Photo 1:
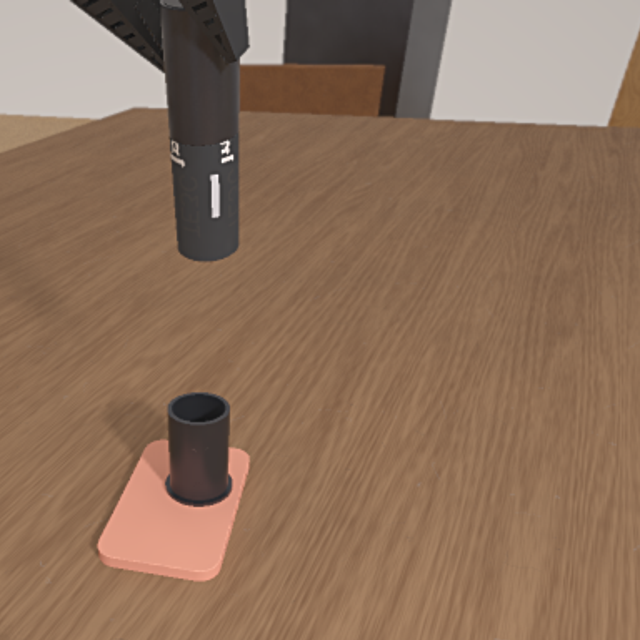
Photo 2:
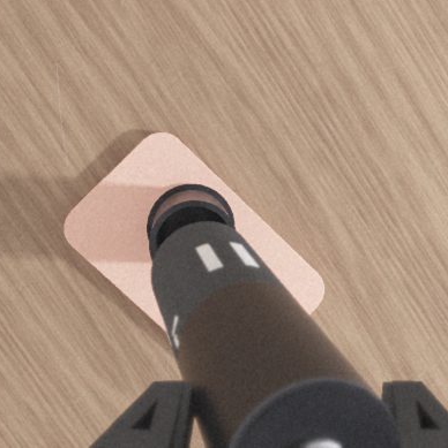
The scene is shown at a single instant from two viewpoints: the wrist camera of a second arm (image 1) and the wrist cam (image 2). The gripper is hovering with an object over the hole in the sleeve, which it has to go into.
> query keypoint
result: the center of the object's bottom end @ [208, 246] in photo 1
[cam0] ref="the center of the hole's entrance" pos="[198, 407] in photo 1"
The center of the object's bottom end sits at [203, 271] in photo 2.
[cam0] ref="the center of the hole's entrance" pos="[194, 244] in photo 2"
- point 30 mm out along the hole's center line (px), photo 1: [198, 337]
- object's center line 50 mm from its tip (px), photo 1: [202, 82]
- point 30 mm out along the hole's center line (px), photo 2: [197, 262]
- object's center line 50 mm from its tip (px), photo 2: [268, 385]
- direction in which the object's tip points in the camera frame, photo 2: [-0.32, -0.14, 0.94]
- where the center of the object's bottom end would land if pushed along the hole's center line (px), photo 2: [195, 230]
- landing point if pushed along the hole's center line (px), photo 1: [207, 405]
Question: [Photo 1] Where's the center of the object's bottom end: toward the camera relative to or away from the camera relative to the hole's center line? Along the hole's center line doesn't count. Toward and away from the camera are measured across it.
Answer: away
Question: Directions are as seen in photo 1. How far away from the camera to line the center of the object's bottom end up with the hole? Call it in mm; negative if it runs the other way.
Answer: -1.9
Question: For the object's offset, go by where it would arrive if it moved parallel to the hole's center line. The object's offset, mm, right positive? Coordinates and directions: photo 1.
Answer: 3.5 mm
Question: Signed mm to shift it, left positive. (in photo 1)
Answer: 3.5 mm
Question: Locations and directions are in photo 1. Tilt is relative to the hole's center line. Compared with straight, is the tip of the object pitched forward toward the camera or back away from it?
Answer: The tip is pitched back away from the camera.
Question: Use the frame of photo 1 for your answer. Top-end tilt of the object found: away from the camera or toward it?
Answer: The top end is tilted 11° toward the camera.
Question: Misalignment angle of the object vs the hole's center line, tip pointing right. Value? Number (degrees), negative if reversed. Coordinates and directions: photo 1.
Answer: 2
